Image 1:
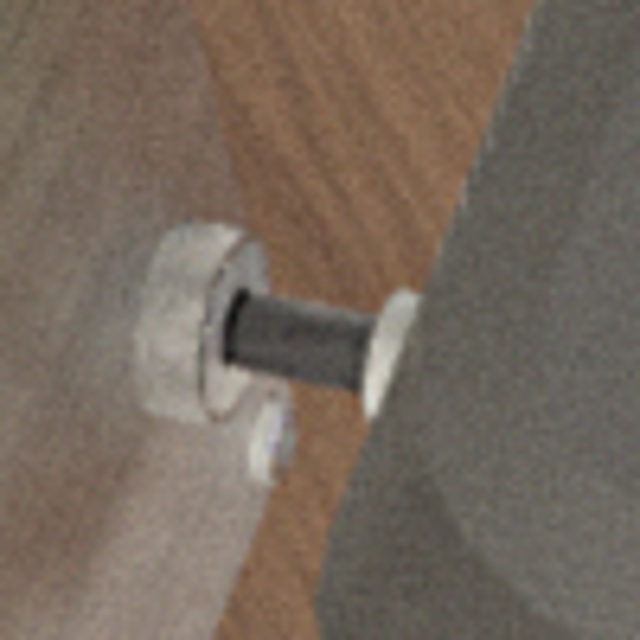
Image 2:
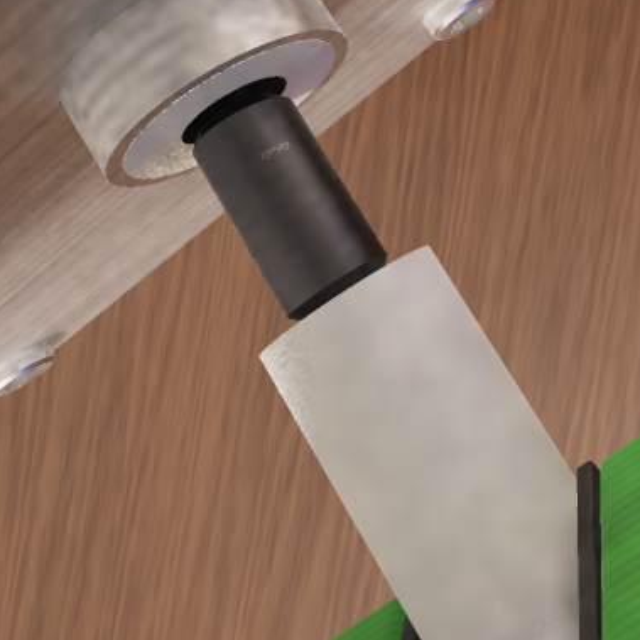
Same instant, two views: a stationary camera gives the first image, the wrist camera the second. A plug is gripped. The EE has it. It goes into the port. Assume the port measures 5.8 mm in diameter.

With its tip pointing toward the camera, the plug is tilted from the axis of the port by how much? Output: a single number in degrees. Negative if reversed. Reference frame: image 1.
-2
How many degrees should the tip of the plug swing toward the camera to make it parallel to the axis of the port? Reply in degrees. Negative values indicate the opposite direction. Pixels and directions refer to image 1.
2
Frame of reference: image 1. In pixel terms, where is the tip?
(237, 329)
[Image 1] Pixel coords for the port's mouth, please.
(235, 327)
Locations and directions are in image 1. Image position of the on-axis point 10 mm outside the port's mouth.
(376, 354)
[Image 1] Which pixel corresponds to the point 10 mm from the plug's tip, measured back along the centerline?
(376, 356)
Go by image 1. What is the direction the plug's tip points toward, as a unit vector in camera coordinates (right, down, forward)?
[-0.97, -0.18, 0.16]
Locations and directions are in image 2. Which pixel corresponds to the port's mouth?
(235, 110)
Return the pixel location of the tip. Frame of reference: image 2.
(235, 114)
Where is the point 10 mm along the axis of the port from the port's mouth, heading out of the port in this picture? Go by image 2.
(342, 274)
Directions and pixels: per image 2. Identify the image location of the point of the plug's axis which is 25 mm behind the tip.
(507, 565)
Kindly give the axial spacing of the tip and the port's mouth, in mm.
0.2 mm
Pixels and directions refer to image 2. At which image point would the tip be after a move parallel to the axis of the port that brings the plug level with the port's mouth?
(233, 111)
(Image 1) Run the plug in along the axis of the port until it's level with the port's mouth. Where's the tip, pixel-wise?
(234, 329)
